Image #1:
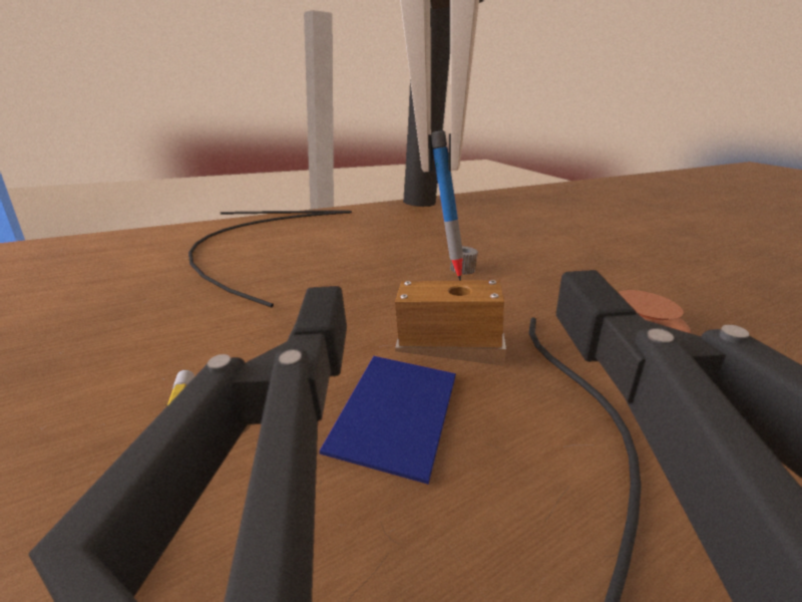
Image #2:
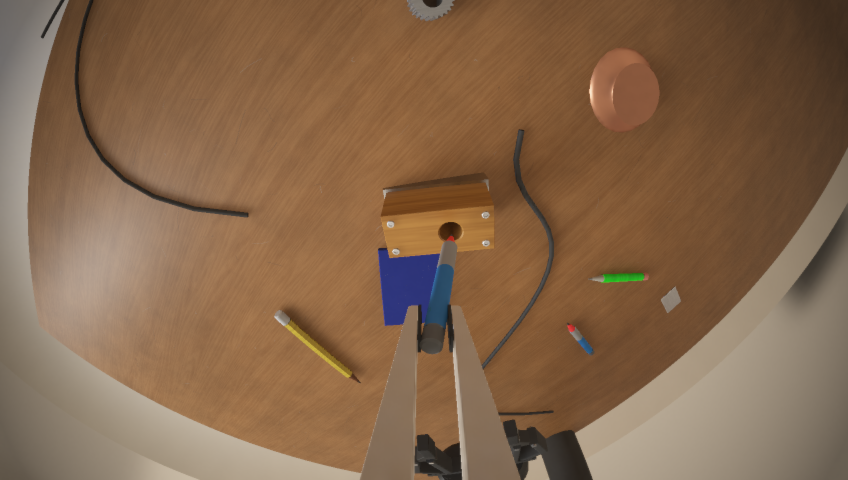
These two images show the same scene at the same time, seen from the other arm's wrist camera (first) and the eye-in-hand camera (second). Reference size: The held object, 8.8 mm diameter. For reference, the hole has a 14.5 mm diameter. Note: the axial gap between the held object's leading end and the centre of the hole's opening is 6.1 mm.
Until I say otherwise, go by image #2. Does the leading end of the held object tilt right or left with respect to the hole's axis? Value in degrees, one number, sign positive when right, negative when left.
7
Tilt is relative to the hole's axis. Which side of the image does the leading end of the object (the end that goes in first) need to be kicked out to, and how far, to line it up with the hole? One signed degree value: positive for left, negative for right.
7°
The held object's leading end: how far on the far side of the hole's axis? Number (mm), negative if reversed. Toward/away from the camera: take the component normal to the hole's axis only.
-2.1
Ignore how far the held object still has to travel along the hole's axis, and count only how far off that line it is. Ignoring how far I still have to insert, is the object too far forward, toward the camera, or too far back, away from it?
It's too far forward.
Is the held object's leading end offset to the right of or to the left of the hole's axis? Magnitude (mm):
0.4 mm right
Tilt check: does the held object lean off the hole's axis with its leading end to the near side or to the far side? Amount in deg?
7° to the far side
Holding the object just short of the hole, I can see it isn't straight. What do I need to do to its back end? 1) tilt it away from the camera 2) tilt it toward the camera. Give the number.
1
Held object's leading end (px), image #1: x=460, y=280
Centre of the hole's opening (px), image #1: x=459, y=290
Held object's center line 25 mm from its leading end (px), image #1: x=454, y=244
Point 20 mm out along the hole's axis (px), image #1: x=459, y=262
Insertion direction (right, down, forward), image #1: [0.08, 0.89, 0.44]
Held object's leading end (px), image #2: x=451, y=234
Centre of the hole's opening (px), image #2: x=450, y=232
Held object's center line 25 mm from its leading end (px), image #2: x=448, y=255
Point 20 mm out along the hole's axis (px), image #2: x=452, y=251
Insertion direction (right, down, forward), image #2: [0.00, -0.57, 0.82]
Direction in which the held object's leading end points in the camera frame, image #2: [0.14, -0.48, 0.87]
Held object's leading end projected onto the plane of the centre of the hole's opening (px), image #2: x=451, y=229
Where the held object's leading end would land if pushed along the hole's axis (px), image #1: x=460, y=289
